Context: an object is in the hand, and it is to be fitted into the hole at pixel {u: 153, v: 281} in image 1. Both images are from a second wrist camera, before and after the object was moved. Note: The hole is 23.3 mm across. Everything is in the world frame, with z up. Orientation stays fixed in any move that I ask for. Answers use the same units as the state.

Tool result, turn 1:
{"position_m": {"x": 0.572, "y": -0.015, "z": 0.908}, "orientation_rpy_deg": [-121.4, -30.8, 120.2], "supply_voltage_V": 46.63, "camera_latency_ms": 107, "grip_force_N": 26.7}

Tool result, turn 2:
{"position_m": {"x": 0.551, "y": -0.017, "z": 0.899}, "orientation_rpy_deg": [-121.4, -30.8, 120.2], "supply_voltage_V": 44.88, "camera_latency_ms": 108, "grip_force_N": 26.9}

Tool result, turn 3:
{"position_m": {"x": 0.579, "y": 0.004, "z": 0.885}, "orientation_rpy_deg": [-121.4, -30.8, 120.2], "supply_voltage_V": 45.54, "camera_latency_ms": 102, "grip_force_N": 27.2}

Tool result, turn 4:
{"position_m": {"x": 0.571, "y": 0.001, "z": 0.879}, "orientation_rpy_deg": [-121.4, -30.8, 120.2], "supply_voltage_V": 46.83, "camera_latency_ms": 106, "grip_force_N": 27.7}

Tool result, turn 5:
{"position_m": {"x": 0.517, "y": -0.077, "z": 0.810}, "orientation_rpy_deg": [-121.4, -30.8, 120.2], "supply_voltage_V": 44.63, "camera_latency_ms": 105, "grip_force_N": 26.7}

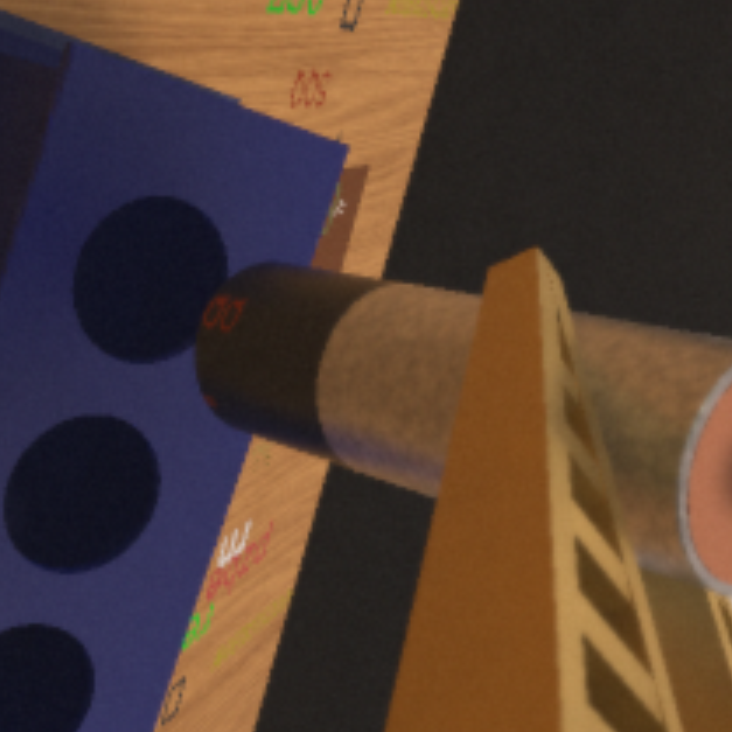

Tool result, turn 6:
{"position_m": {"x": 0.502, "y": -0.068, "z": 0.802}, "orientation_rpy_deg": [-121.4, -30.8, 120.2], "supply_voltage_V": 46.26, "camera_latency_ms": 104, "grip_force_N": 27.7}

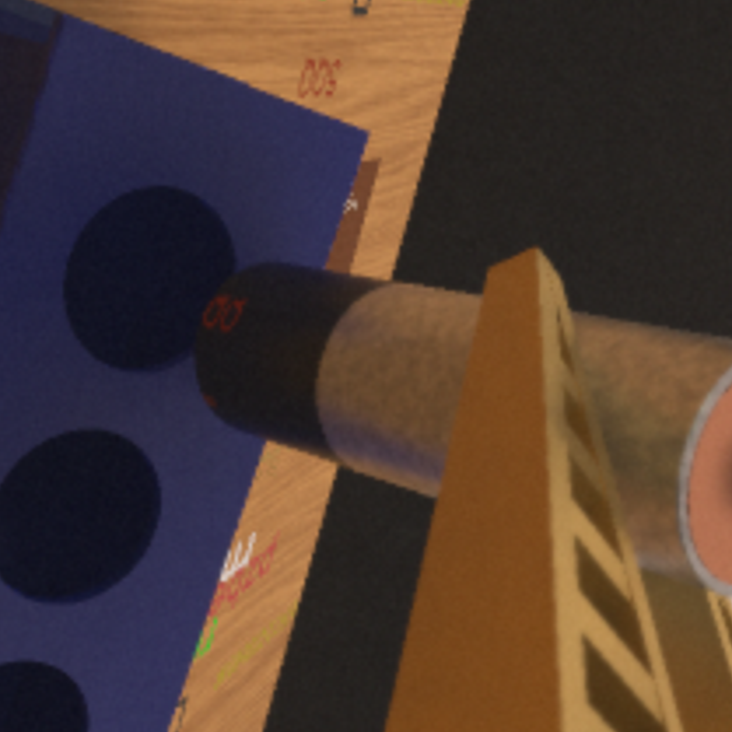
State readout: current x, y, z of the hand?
{"x": 0.502, "y": -0.068, "z": 0.802}
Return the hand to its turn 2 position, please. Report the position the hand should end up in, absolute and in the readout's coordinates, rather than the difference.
{"x": 0.551, "y": -0.017, "z": 0.899}
